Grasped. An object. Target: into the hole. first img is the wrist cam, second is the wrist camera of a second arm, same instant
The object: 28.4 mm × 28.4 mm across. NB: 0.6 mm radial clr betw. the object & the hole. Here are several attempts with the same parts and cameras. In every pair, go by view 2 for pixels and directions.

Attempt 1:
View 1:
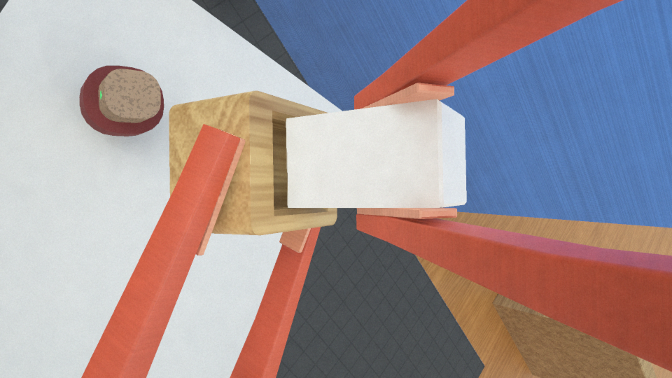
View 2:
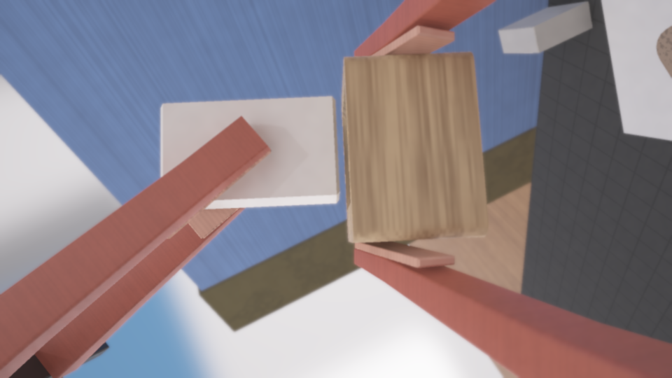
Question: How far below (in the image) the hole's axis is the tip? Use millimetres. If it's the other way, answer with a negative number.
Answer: 0
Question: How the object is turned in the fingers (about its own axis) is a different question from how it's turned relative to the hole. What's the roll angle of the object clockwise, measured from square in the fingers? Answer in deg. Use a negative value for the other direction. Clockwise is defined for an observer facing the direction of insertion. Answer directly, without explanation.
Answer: 0.0

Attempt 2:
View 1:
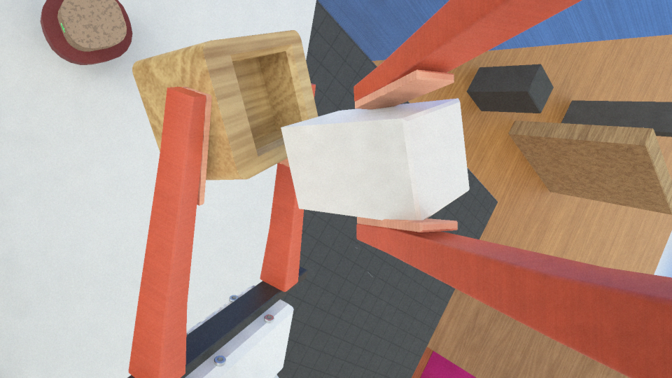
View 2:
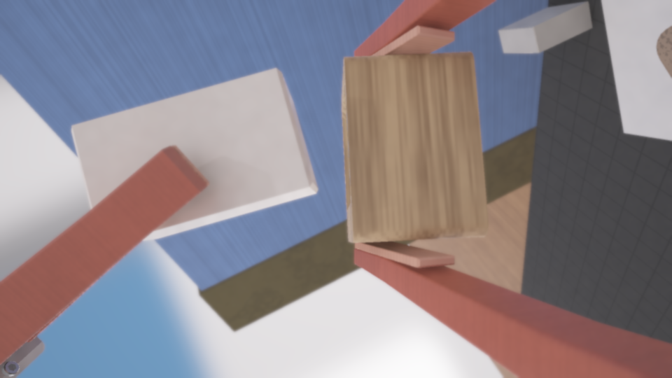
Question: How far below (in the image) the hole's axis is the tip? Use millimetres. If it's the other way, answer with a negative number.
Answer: -5
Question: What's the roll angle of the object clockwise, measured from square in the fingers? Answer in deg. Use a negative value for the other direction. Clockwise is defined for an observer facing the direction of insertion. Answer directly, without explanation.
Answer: -18.3

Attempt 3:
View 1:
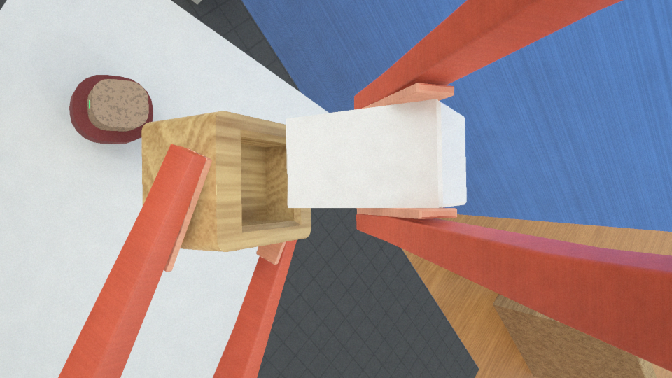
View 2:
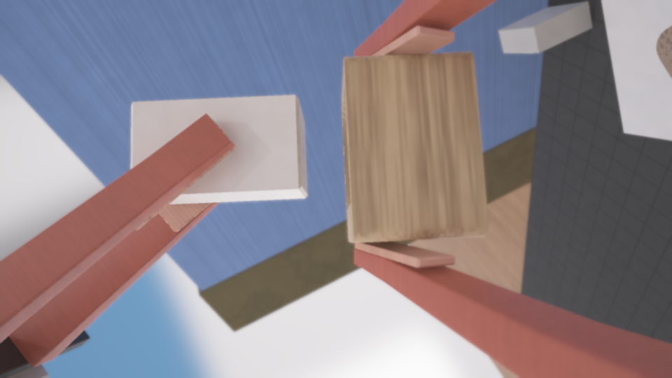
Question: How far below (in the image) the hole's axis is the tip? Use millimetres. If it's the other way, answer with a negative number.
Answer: -2
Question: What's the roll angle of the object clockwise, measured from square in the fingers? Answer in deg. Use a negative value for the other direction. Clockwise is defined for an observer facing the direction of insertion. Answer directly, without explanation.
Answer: 0.0

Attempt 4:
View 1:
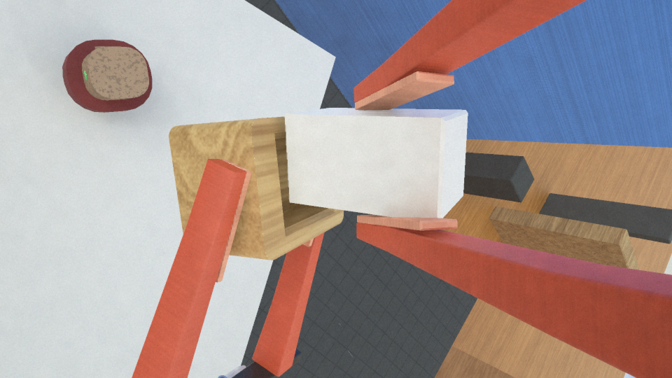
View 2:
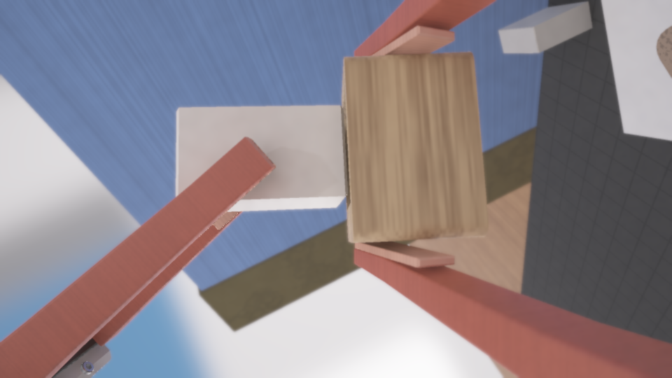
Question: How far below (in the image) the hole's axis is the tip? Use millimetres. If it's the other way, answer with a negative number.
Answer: 2
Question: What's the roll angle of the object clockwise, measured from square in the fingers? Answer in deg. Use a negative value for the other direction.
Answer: -13.6

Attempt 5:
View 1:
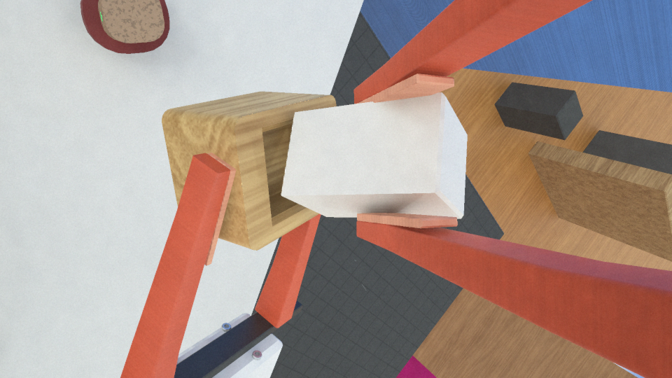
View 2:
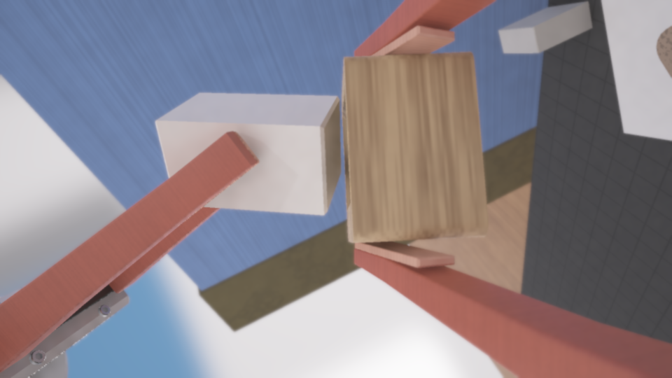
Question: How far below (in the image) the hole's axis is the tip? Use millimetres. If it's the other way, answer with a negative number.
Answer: 0
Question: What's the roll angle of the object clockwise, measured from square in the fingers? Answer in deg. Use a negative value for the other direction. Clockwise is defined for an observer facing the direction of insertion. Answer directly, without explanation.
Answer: 16.6

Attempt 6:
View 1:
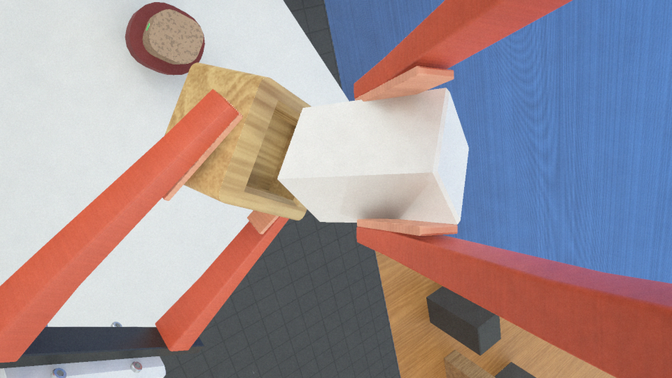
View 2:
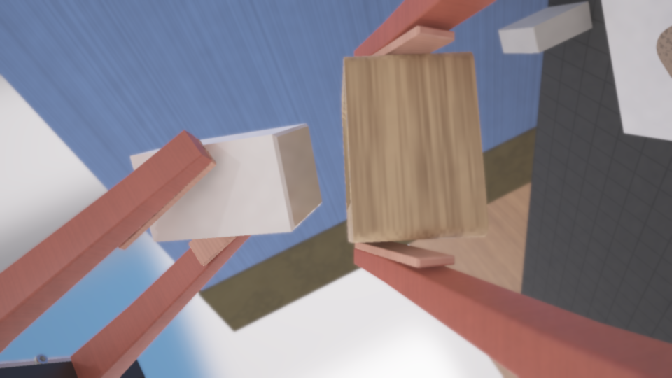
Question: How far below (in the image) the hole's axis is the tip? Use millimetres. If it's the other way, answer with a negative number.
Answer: 5
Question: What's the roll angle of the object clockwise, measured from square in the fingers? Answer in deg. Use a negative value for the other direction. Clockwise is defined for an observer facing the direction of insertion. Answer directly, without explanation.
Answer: 31.2
